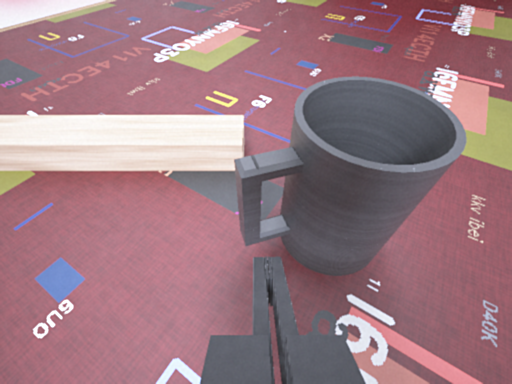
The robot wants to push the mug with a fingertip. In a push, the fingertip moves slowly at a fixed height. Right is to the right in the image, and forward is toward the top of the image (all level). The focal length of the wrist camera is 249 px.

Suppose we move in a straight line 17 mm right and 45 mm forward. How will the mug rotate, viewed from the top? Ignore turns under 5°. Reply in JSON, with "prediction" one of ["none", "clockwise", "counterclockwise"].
{"prediction": "clockwise"}

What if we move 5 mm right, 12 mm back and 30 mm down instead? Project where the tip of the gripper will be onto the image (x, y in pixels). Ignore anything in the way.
(273, 312)

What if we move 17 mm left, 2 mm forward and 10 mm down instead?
(233, 273)

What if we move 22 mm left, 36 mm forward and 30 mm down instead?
(231, 235)

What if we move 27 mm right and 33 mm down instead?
(310, 292)

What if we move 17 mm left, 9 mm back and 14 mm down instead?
(232, 298)
